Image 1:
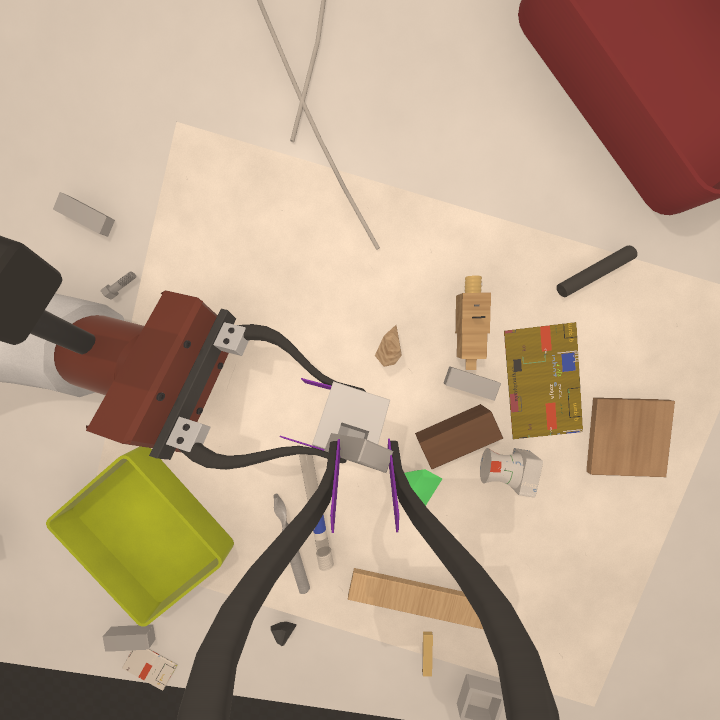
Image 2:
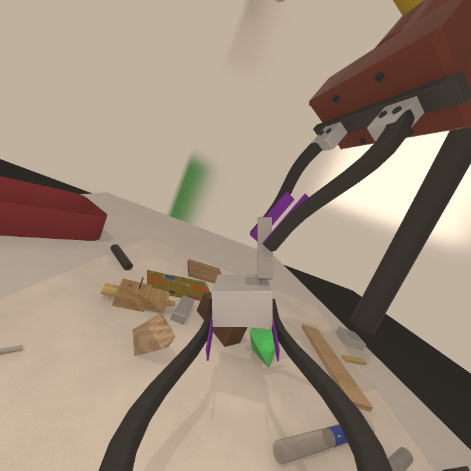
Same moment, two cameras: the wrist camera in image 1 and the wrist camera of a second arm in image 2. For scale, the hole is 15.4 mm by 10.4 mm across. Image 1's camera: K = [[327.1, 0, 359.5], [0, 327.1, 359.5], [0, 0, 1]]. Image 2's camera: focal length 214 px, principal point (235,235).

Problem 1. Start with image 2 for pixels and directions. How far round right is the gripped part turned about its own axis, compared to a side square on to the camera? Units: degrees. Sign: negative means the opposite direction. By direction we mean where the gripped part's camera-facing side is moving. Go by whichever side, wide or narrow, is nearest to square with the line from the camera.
3
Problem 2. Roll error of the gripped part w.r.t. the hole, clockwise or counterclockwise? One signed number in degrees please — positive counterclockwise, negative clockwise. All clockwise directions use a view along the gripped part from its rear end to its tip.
-4
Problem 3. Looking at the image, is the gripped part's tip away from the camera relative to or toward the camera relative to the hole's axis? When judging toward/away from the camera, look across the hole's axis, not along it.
Toward
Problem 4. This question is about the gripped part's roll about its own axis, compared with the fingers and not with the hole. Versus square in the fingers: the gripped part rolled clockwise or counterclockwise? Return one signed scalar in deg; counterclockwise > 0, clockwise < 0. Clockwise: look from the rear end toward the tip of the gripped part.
-23
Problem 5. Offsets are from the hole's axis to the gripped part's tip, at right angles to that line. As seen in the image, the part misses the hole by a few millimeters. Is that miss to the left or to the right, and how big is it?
To the right, 7.5 mm
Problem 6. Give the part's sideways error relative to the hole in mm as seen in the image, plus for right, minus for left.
+7.5 mm
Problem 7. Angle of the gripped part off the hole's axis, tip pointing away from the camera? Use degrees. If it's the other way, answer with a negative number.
-21
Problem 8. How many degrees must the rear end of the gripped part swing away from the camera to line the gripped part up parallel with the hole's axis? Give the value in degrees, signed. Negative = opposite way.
-21
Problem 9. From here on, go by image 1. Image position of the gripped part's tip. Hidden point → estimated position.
(339,446)
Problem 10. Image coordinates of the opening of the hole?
(352,436)
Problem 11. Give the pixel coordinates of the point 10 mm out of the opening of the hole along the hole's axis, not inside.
(354,435)
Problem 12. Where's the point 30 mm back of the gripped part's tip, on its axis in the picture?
(366,453)
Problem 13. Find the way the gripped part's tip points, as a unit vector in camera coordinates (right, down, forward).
[-0.44, 0.13, 0.89]
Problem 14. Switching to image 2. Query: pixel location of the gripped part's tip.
(264,279)
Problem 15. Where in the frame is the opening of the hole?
(253,280)
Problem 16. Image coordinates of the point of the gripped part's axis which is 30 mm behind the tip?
(264,233)
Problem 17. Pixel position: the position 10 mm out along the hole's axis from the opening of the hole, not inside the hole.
(253,265)
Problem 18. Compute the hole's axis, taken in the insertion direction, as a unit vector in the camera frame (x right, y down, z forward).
[0.01, 0.99, 0.13]
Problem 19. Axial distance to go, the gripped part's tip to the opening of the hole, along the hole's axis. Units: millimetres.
2.6 mm
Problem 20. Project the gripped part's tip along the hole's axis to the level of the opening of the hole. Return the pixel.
(264,283)
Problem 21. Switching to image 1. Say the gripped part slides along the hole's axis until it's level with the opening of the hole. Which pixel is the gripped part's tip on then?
(338,446)
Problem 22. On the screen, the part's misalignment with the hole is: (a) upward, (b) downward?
(b) downward
